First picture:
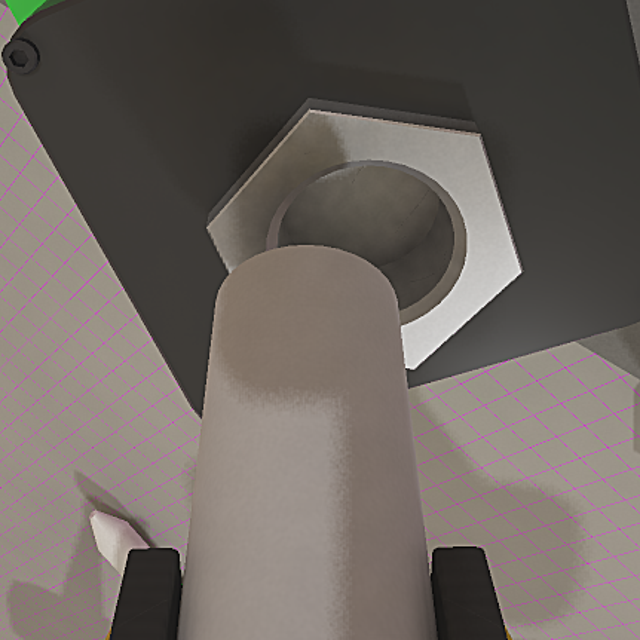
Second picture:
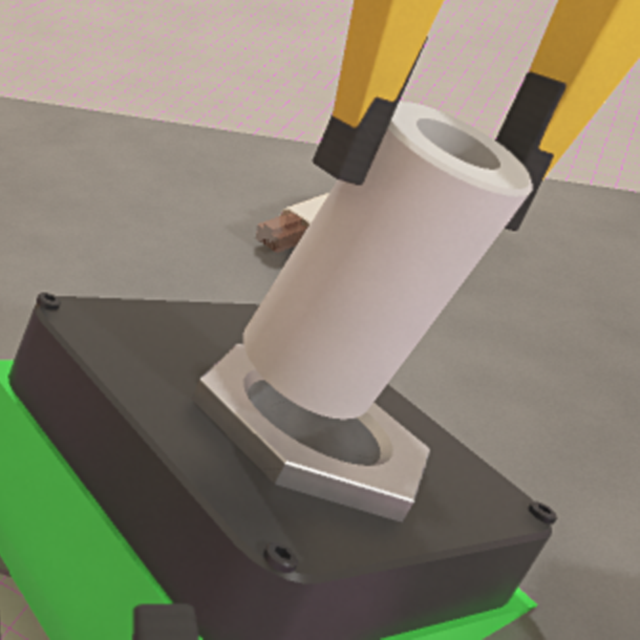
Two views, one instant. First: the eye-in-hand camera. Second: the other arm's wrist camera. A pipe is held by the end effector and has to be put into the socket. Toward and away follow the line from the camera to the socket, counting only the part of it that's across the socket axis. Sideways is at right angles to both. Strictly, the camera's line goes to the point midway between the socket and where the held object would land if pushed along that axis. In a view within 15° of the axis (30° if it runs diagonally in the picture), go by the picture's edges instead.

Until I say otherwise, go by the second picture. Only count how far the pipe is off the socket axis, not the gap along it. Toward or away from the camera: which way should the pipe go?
Away from the camera
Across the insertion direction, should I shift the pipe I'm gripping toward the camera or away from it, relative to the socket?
I should shift it away from the camera.
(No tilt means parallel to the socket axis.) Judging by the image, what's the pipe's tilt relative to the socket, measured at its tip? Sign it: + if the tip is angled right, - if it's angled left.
-6°
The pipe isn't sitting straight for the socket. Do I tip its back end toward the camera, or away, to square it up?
Away
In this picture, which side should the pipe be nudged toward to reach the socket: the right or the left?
It should be nudged toward the right.
